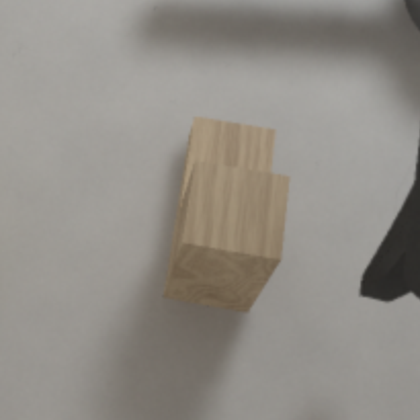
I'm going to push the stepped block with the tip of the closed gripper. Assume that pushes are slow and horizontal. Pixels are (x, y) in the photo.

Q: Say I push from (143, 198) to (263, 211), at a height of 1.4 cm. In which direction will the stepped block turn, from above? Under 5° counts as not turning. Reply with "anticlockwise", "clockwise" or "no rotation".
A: clockwise
